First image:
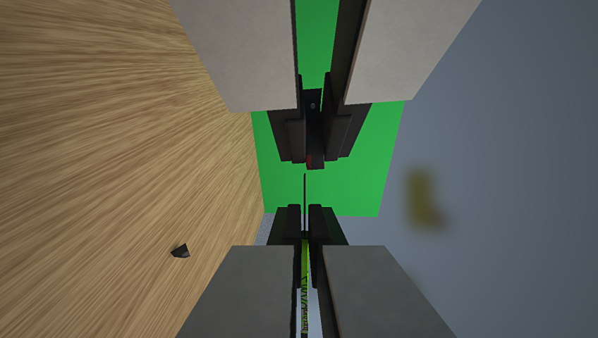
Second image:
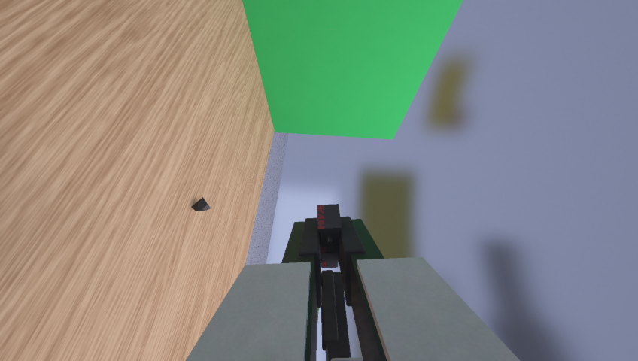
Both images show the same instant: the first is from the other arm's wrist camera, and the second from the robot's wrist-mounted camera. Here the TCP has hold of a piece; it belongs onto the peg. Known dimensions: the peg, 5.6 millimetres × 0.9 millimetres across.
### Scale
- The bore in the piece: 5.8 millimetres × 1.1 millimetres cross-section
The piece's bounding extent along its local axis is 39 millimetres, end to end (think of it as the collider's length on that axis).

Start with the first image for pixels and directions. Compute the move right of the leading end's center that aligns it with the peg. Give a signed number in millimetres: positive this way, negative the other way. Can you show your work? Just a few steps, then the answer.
Leading end at [314, 166], peg at [304, 174]
Gap along the axis ≈ 2.6 mm
Pushed straight on, it lands at [314, 171]
Its miss has a component of 10.0 px right
Scale that way ≈ 1.88 px/mm
Offset = 10.0 / 1.88 = 5.3 mm
Answer: -5.3

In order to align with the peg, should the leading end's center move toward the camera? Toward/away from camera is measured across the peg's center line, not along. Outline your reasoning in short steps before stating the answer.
The first image: leading end at [314, 166], peg at [304, 174]
The second image: leading end at [329, 255], peg at [319, 268]
Let g be the gap along the axis, d the offset away from the first image's camera, and s the offset to the right in the first image
s ≈ 5.3 mm
In the first image it looks 4.1 mm out along the axis: 0.97 g + 0.26 d - 0.01 s = 4.1
In the second image it looks 7.0 mm out along the axis: 0.38 g + 0.93 d + 0.04 s = 7.0
Solving: g = 2.6 mm, d = 6.2 mm
Answer: yes

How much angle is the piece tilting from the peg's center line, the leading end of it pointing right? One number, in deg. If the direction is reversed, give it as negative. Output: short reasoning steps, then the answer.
Leading end at [314, 166]
30 mm back along its center line: [311, 109]
If it were straight, that would be at [315, 109]
The difference has a component of 3.8 px left
At about 1.97 px/mm, that's 3.8 / 1.97 = 1.9 mm
Its rear end leans asin(1.9 / 30) = 4° that way, so its leading end points right
Answer: +4

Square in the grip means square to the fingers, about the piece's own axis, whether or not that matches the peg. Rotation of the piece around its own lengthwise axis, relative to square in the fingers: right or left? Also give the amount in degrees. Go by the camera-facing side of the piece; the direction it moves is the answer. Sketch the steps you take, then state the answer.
Across its leading end, its midline runs from [306, 167] to [323, 166]
Square in the fingers, that would run from [306, 167] to [323, 166]
So it's rolled about 0°
Answer: 0°
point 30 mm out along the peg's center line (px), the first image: [304, 114]
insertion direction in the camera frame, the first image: [0.01, 0.97, 0.23]
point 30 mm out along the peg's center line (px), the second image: [321, 241]
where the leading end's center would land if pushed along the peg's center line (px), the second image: [328, 257]

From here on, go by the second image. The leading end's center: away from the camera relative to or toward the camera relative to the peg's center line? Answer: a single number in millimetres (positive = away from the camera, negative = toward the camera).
+6.8

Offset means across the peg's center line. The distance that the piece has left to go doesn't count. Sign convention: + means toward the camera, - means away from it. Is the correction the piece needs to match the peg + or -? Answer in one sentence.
The correction is +.
